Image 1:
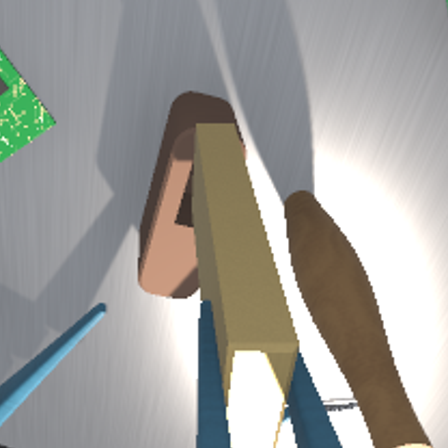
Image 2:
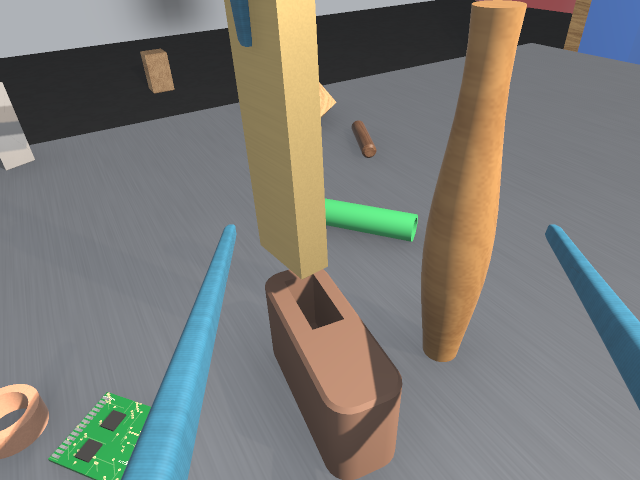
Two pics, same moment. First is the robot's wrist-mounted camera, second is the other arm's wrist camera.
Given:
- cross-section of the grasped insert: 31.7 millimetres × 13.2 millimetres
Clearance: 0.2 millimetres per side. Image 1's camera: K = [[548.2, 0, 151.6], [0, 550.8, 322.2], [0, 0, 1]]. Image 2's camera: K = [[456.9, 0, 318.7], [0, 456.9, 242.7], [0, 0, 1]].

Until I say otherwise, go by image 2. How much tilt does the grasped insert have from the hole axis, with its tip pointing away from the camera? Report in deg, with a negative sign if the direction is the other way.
-0.4
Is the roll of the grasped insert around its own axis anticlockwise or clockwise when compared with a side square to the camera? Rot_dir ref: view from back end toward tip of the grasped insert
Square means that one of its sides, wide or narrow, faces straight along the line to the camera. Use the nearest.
anticlockwise
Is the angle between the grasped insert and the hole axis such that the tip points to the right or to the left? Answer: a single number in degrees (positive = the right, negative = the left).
0.9
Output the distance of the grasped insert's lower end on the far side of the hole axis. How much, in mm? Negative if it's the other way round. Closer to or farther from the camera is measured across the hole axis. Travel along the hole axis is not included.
14.8
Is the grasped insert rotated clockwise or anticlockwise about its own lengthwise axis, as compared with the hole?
anticlockwise
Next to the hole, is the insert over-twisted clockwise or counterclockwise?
counterclockwise
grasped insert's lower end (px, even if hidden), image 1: [211, 166]
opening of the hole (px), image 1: [201, 192]
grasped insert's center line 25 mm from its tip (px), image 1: [217, 198]
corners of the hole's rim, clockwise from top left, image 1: [196, 150], [230, 158], [205, 230], [174, 223]
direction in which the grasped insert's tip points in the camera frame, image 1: [0.01, -0.63, 0.77]
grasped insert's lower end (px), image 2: [293, 257]
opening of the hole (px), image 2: [312, 299]
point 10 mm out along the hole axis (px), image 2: [311, 280]
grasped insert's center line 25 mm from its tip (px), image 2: [288, 206]
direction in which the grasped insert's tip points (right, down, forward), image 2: [0.05, 0.82, 0.57]
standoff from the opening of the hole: 11.3 mm
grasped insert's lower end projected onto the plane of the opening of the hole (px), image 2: [294, 278]
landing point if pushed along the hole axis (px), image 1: [209, 153]
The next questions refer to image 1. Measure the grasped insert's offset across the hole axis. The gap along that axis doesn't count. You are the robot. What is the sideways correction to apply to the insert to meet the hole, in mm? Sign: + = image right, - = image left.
-5.6 mm
